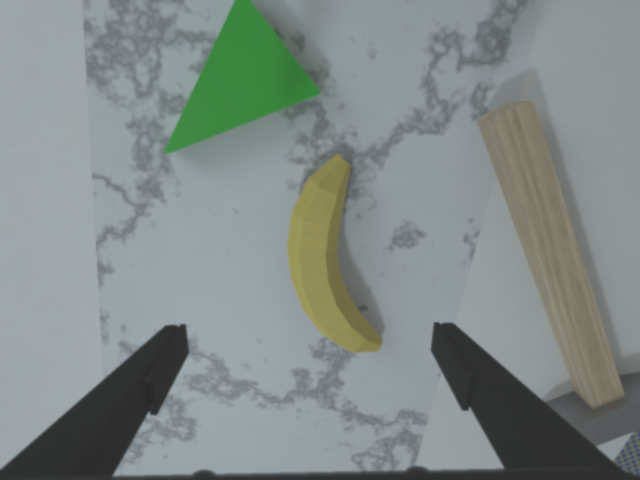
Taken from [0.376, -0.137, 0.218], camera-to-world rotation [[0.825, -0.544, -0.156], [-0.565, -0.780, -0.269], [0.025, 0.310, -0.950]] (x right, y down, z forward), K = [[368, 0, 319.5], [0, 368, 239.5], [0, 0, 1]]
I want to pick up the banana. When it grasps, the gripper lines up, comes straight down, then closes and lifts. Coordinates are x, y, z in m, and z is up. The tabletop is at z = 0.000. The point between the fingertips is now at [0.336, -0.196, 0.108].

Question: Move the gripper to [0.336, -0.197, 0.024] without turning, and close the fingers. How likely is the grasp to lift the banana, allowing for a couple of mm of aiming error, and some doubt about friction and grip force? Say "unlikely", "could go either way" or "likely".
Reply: could go either way

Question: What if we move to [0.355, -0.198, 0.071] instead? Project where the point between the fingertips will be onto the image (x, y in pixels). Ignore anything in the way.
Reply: [351, 271]

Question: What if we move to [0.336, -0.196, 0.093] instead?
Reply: [310, 315]

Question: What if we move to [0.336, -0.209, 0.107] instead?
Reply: [331, 361]

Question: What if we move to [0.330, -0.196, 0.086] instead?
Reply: [299, 313]

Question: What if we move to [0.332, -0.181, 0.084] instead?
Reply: [281, 281]

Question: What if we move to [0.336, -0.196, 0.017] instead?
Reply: [310, 249]

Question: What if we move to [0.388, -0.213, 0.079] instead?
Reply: [440, 264]

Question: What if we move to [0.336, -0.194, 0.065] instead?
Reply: [309, 282]
